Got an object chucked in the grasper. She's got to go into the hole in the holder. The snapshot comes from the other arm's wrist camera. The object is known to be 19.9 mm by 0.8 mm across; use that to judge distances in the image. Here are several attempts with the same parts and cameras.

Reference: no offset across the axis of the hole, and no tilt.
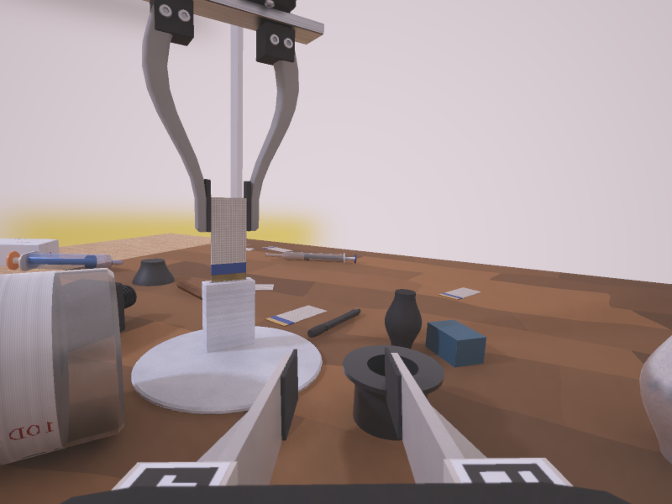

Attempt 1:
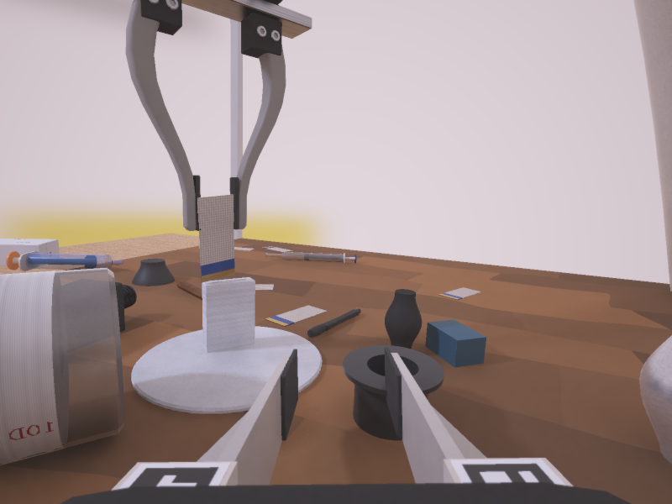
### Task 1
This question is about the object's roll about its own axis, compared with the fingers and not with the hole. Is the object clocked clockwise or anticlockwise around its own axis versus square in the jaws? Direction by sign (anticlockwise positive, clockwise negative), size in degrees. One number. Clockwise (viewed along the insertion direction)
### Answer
7
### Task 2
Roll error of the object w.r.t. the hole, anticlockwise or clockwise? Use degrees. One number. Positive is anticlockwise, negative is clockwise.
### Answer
12
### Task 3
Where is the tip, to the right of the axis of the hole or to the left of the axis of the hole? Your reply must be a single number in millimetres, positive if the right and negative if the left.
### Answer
-5.7
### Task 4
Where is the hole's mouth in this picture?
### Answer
[229, 280]

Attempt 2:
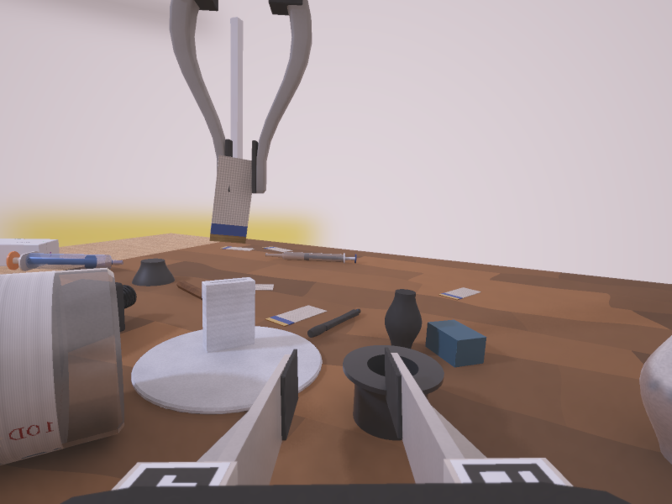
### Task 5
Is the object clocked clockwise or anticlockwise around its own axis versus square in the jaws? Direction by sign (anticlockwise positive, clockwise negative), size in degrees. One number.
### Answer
24
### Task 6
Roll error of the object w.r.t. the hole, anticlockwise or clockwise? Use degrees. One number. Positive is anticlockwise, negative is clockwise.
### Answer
-7
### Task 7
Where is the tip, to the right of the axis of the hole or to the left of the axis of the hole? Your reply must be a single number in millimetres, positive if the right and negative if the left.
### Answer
-0.6
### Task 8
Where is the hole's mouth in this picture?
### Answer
[229, 280]

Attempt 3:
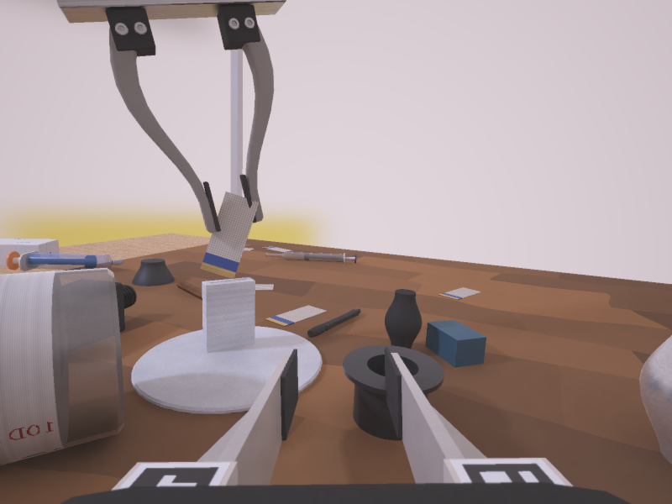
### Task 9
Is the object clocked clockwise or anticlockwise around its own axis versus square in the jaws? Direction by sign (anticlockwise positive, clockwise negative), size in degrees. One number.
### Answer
-21
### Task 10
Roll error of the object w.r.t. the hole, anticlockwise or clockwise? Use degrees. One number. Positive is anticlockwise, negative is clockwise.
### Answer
-30
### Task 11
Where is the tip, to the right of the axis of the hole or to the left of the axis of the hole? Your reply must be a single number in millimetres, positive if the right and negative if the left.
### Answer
-6.5
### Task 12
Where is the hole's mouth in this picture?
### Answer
[229, 280]

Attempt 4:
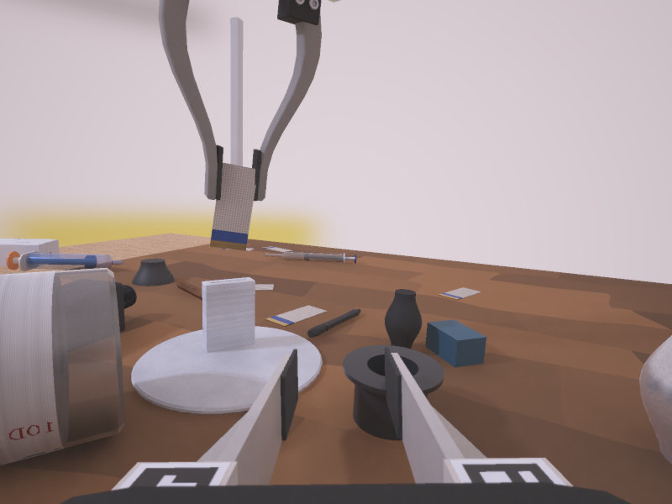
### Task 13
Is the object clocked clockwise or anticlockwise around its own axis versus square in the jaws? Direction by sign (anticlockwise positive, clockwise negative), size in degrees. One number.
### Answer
-14
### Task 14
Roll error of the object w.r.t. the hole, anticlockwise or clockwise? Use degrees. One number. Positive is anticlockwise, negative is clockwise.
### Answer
-13
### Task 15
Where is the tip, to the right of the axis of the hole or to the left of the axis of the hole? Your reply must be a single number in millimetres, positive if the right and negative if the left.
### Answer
-0.5
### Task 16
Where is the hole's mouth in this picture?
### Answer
[229, 280]
